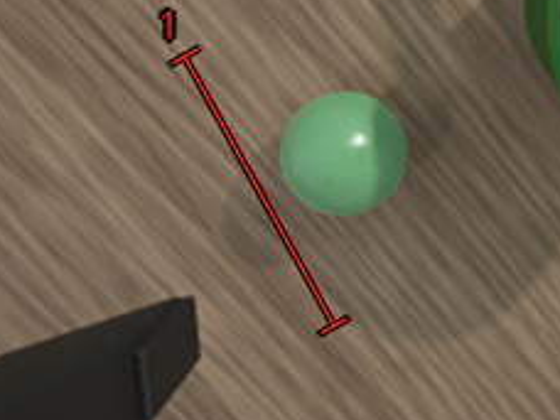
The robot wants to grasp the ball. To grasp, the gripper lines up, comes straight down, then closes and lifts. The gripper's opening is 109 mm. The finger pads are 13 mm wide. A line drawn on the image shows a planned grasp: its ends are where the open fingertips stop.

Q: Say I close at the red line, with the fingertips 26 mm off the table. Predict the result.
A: The fingers miss it, and close on air.
